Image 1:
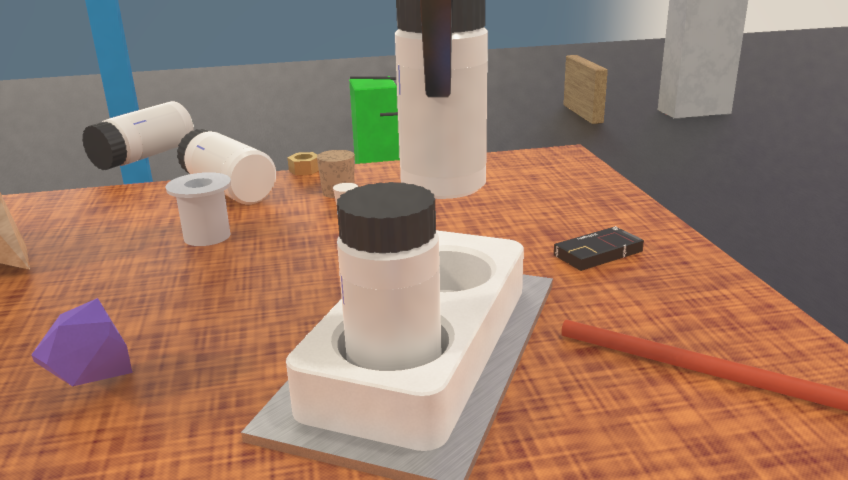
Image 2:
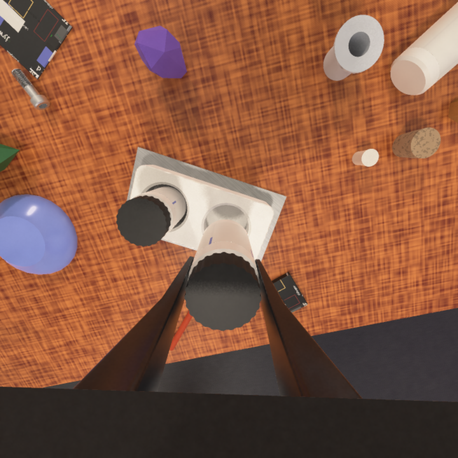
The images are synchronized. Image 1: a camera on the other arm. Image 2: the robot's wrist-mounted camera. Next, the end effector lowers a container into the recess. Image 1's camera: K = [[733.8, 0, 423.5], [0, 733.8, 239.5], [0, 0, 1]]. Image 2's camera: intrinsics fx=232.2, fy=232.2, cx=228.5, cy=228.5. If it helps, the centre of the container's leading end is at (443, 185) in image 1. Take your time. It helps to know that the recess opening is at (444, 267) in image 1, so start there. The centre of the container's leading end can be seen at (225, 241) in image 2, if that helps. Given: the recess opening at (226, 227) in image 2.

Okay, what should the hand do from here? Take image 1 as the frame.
It's lined up and straight, so guide it straight in.
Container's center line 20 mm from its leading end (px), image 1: (442, 137)
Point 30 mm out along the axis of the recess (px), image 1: (443, 201)
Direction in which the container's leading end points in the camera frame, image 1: [0.02, 0.91, 0.41]
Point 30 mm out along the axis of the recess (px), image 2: (225, 238)
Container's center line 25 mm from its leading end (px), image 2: (224, 254)
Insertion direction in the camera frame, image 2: [0.00, -0.27, 0.96]
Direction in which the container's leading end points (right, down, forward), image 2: [0.00, -0.27, 0.96]
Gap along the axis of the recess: 36.9 mm
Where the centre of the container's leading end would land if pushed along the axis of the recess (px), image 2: (226, 228)
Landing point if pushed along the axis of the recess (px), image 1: (444, 267)
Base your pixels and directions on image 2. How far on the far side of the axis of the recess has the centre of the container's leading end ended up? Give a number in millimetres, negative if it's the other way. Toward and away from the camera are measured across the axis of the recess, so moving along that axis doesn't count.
0.3
